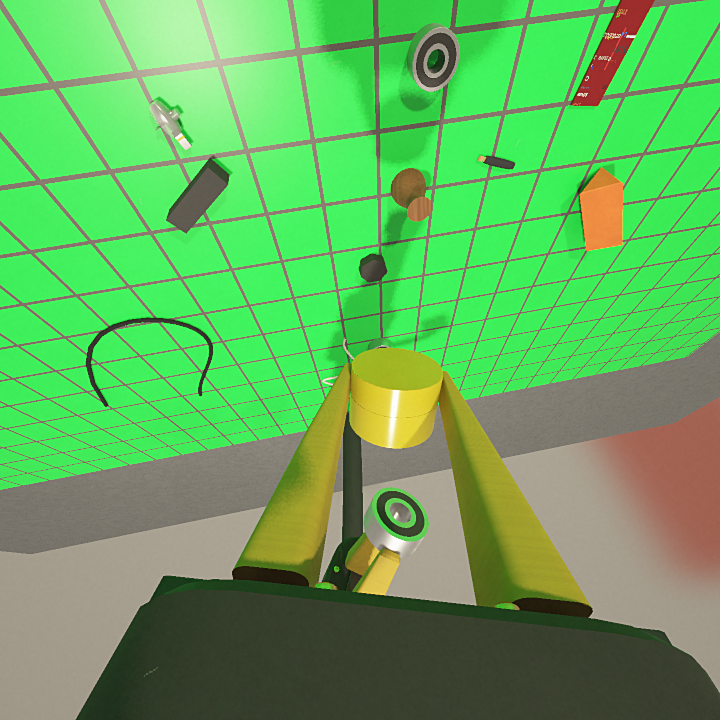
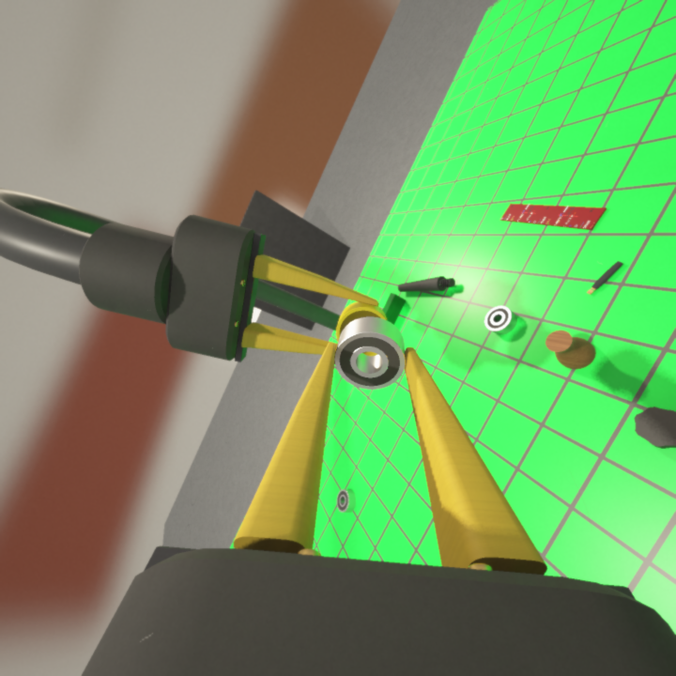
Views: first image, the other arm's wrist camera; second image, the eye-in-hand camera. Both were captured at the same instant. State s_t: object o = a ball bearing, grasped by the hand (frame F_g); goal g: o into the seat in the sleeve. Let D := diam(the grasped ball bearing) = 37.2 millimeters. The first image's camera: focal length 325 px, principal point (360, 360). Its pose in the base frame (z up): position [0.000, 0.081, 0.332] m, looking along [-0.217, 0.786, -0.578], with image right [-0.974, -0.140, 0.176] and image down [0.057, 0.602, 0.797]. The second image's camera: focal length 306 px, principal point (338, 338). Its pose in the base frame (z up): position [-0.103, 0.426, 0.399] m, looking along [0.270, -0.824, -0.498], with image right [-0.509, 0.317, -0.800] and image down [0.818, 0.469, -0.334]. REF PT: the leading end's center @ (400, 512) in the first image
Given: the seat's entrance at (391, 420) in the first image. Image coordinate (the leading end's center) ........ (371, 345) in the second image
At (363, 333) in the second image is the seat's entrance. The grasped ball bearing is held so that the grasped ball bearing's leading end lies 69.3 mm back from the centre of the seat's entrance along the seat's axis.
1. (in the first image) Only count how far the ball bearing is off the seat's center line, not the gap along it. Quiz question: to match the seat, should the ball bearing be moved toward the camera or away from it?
Toward it

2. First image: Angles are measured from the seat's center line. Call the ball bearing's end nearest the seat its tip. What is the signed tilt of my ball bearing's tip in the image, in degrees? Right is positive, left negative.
15.9°

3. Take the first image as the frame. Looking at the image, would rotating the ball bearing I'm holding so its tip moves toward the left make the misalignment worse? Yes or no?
No

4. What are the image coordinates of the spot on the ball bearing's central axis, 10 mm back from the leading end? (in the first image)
(394, 522)

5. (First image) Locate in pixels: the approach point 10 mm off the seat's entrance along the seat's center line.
(389, 435)

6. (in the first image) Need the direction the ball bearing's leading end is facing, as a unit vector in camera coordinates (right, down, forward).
[0.32, -0.85, -0.42]

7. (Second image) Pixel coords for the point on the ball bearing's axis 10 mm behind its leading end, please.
(370, 355)

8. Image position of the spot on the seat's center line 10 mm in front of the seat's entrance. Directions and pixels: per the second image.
(363, 337)

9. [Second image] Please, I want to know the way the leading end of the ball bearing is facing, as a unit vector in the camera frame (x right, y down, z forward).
[0.15, -0.51, 0.84]

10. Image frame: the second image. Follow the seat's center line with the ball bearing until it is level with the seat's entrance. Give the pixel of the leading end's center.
(368, 319)

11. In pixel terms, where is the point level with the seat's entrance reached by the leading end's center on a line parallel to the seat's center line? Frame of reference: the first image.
(414, 420)

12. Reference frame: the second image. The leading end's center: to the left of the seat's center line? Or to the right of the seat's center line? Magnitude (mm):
4.0 mm right

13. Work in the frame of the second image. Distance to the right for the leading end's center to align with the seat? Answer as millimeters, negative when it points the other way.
-4.0
